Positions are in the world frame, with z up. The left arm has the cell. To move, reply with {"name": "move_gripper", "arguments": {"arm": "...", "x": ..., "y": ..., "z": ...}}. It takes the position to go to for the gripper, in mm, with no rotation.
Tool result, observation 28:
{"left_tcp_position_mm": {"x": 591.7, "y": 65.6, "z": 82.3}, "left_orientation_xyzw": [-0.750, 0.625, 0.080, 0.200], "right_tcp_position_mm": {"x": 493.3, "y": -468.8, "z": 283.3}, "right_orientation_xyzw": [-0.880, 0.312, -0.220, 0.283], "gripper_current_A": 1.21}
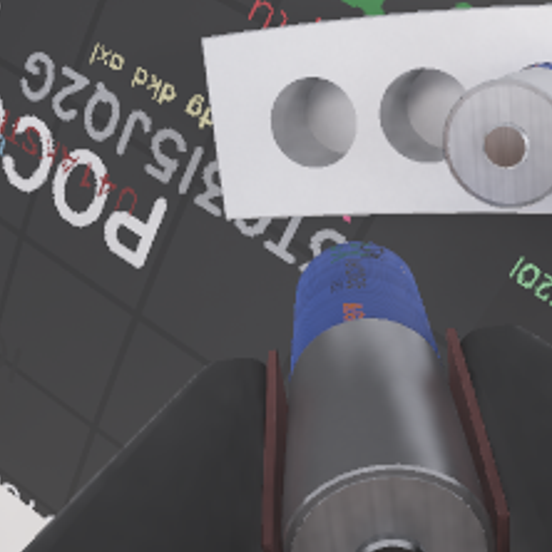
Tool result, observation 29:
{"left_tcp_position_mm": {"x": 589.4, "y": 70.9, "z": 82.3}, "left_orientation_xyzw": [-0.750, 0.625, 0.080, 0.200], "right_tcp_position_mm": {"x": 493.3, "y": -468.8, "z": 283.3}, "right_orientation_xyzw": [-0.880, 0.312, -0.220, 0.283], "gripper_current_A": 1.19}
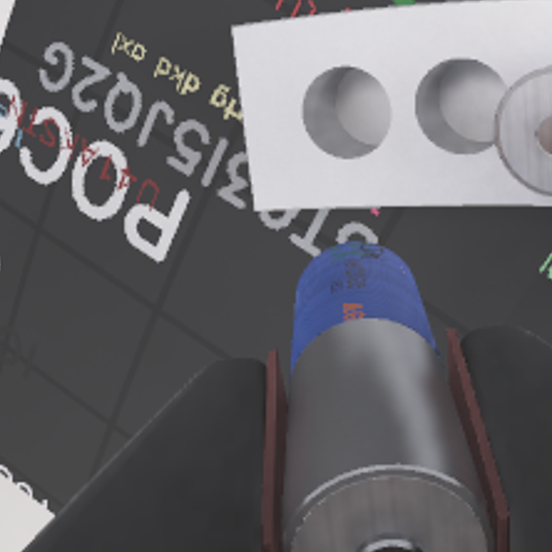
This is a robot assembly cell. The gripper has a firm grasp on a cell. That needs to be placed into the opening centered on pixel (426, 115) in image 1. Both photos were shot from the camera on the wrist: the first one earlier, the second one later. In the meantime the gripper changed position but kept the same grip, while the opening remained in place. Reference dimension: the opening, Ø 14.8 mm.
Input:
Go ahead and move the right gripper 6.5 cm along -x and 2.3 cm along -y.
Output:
{"name": "move_gripper", "arguments": {"arm": "right", "x": 428.3, "y": -491.8, "z": 283.3}}
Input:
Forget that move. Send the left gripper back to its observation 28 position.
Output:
{"name": "move_gripper", "arguments": {"arm": "left", "x": 591.7, "y": 65.6, "z": 82.3}}
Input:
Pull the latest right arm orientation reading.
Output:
[-0.880, 0.312, -0.220, 0.283]
